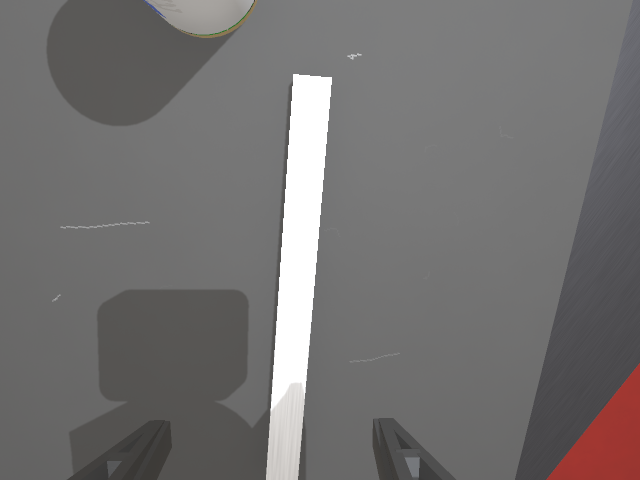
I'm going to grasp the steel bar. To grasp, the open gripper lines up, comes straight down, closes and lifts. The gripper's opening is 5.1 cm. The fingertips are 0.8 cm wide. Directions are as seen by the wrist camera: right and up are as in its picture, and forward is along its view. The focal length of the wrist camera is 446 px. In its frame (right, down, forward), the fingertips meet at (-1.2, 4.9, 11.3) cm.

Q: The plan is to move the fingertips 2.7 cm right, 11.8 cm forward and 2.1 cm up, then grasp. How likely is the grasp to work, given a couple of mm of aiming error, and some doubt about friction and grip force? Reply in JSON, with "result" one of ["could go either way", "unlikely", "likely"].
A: {"result": "unlikely"}
